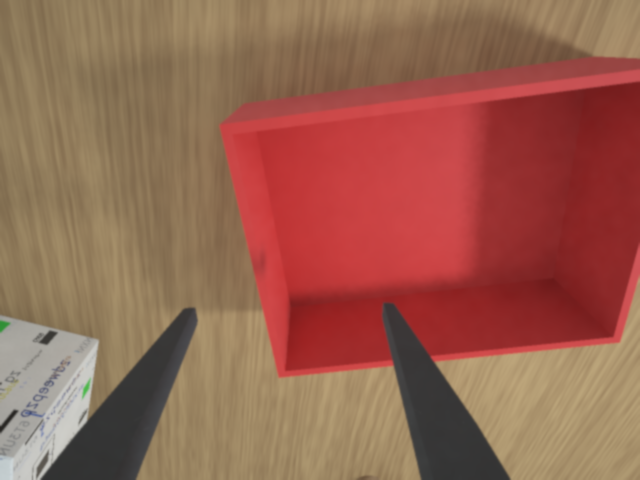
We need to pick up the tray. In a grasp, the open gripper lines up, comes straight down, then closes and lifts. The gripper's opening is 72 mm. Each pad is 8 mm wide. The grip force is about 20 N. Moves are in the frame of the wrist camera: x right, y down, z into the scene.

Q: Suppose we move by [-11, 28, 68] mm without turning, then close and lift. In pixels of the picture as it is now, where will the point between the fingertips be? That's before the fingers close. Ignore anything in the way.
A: [280, 338]

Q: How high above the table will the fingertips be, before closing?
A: 32 mm

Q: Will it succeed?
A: No
